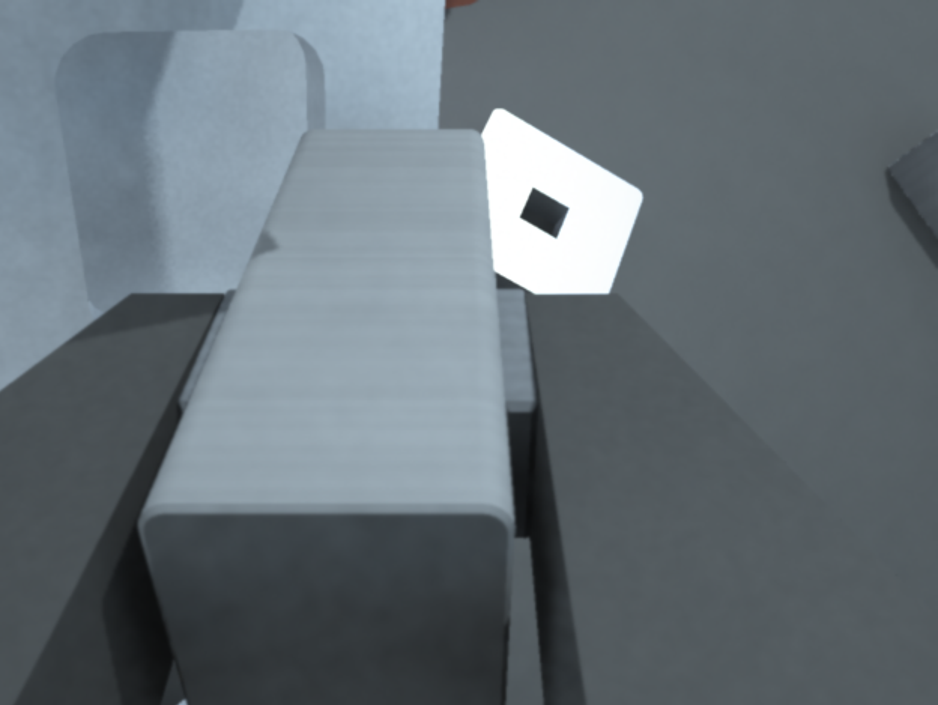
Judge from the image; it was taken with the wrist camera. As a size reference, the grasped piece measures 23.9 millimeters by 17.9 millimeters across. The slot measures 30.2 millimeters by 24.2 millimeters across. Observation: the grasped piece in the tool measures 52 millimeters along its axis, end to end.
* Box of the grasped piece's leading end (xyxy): [297, 127, 485, 340]
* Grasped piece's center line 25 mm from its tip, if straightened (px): (518, 354)

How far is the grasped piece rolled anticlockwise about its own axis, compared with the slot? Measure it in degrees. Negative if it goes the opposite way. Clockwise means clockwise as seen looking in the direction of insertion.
5

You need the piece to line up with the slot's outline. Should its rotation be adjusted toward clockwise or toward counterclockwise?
It should be adjusted toward clockwise.

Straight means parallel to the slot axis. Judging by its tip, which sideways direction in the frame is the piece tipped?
Right

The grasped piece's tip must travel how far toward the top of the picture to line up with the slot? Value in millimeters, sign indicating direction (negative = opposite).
6
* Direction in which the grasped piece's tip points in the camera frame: [0.00, -0.55, 0.83]
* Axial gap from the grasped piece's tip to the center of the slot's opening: 6 mm
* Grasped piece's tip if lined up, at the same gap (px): (222, 216)
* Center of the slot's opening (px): (207, 194)
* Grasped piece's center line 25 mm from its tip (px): (378, 381)
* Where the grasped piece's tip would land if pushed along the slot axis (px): (373, 220)
